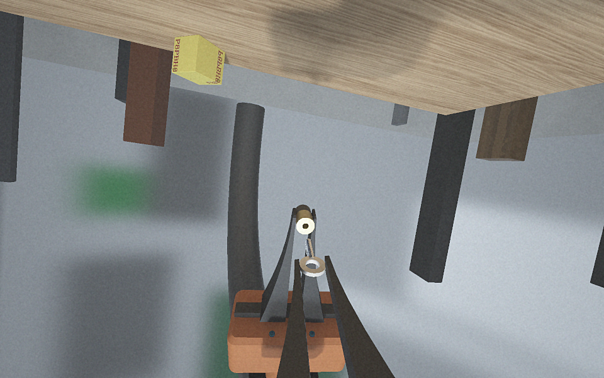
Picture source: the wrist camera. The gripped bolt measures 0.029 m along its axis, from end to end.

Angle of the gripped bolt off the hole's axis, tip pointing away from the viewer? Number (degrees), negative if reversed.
-4.3
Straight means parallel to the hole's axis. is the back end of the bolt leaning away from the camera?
yes
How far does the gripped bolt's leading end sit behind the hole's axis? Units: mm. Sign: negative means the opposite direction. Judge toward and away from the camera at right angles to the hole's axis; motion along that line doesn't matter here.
-0.1
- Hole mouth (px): (305, 226)
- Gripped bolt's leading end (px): (308, 241)
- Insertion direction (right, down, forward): [-0.08, -0.31, 0.95]
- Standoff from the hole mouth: 20.0 mm
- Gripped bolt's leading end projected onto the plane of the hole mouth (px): (305, 226)
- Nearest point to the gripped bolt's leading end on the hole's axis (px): (308, 241)
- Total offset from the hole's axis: 0.1 mm
